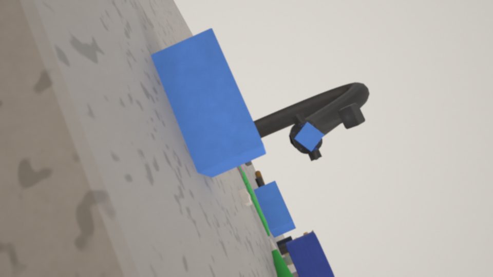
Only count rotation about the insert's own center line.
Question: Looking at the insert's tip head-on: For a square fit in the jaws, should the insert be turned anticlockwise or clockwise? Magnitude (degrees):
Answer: clockwise, 29°
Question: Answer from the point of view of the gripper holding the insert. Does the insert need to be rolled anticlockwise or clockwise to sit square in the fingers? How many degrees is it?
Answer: anticlockwise, 29°
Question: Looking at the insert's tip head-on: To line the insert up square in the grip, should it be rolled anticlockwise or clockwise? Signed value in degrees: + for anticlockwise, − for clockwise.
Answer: -29
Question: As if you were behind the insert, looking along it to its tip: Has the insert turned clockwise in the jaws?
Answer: yes
